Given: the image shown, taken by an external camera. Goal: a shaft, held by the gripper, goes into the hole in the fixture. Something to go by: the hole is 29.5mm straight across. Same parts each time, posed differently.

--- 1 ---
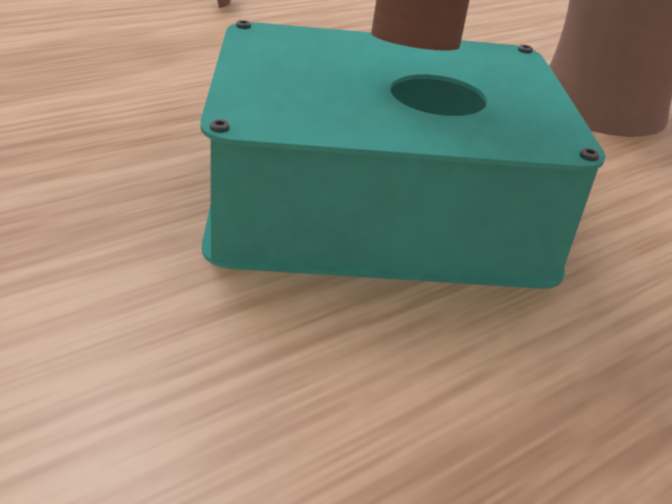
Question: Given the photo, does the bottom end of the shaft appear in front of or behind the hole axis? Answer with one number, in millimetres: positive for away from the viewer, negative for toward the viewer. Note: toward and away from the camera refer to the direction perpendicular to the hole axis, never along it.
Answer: +1.9
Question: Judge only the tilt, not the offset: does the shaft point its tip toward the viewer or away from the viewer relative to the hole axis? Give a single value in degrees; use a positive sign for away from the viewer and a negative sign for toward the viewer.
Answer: -10.4
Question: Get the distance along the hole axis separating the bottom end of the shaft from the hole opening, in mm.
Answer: 14.7 mm

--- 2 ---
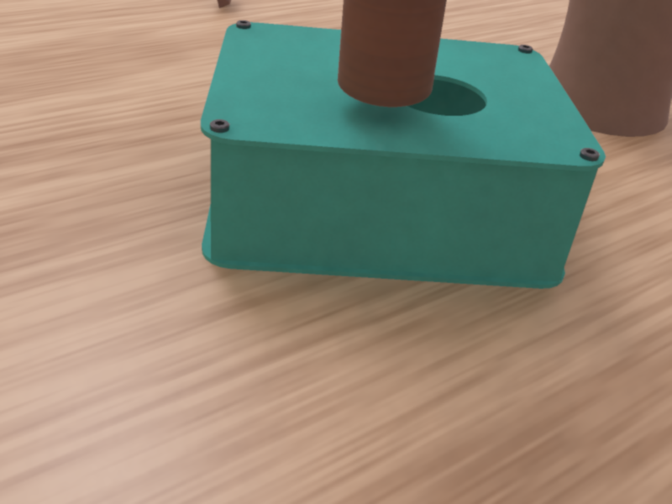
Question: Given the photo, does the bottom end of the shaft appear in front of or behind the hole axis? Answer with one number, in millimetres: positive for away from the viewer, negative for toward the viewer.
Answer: -17.1
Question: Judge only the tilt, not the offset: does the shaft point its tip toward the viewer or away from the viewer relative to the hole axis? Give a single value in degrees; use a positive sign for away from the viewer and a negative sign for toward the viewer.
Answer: +5.1
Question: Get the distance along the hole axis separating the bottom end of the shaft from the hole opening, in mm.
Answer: 8.2 mm

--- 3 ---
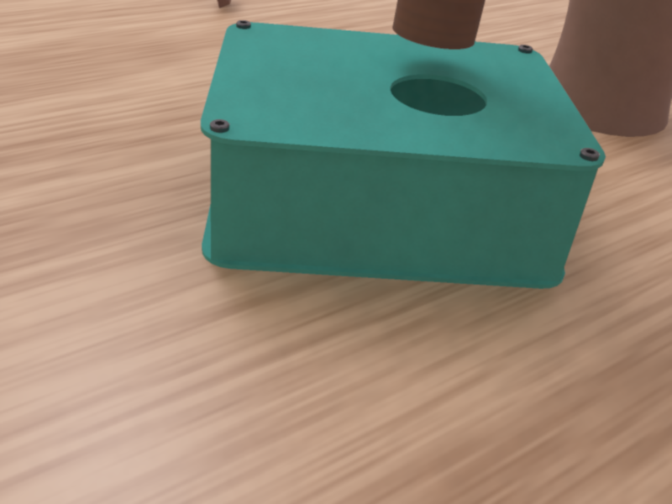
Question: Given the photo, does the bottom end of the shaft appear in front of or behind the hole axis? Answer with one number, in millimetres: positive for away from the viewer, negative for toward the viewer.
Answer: +20.0
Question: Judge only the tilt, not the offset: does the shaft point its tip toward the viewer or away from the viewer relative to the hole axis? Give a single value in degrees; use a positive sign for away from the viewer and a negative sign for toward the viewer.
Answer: -2.7
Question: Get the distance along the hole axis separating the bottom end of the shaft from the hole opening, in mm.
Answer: 10.9 mm

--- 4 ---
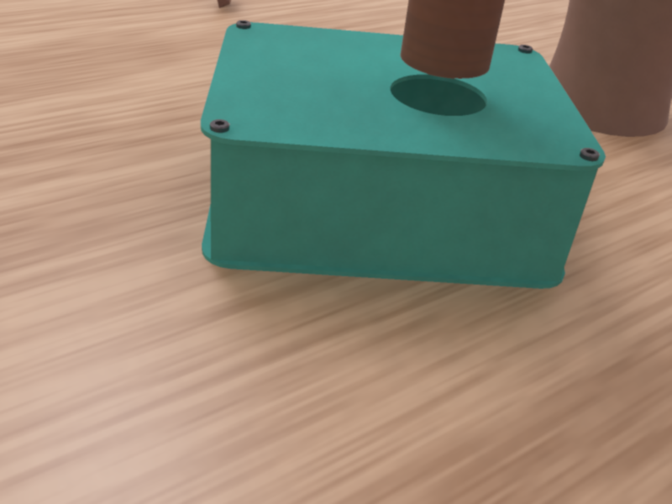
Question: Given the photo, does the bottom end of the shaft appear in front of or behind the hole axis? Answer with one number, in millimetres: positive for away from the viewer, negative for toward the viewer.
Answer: 0.0
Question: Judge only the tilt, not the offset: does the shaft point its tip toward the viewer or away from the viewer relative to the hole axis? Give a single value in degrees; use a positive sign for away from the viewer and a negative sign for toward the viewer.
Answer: 0.0
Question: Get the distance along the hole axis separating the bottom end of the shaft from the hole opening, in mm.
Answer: 10.7 mm

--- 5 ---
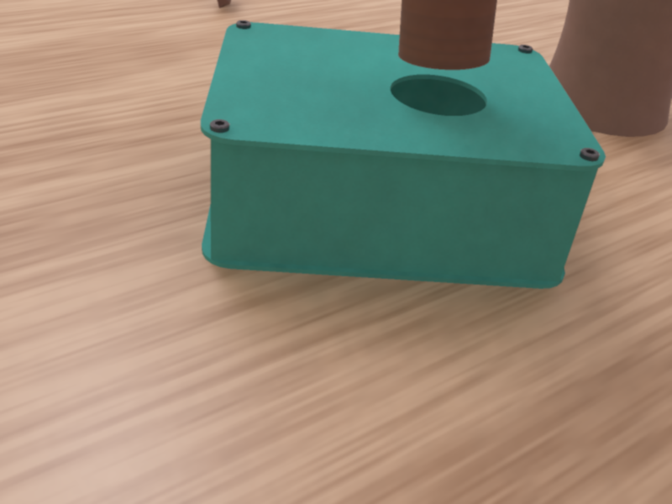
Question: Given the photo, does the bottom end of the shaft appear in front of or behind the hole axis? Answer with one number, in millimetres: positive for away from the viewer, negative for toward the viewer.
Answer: -2.0
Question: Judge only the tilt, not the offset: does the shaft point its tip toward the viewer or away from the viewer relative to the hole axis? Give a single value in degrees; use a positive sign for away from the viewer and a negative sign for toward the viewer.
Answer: -4.3
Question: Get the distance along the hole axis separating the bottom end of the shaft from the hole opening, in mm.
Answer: 12.6 mm

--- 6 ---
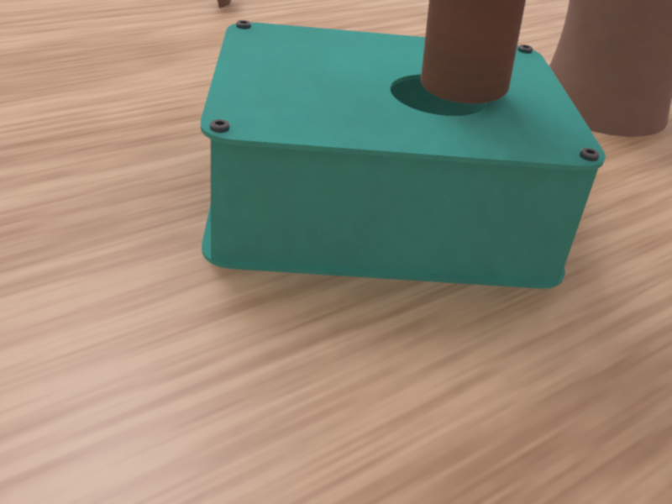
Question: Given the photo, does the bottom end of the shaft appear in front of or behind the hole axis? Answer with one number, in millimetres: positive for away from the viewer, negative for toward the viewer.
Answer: +2.3
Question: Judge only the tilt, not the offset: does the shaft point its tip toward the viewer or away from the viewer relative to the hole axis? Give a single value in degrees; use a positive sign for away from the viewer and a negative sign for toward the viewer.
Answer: +4.8
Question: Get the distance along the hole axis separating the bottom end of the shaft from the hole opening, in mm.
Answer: 4.3 mm

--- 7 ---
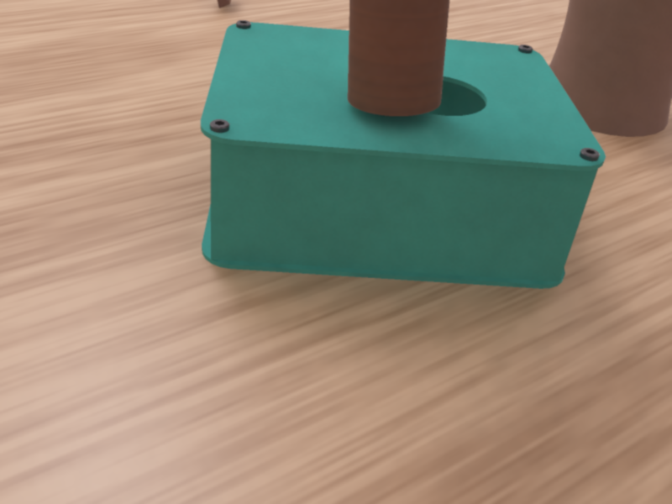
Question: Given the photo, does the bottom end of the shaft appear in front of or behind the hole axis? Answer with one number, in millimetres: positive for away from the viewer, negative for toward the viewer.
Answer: -15.7
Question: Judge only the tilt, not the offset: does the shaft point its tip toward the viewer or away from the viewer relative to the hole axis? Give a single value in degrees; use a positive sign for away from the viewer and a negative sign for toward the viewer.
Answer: -4.5
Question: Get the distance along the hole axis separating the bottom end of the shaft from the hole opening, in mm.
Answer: 3.0 mm

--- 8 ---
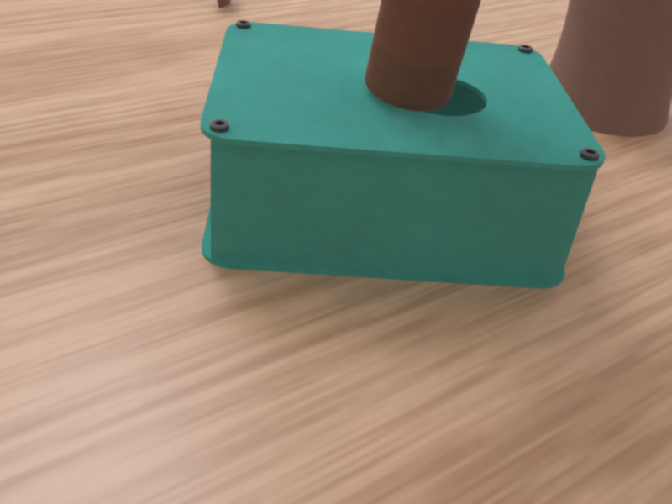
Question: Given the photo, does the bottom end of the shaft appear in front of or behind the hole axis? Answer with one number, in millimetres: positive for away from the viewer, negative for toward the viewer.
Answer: -2.5
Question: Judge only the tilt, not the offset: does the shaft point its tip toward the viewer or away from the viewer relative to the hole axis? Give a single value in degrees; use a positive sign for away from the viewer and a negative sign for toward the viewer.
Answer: +7.5
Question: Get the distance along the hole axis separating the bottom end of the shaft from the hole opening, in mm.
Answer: 2.2 mm
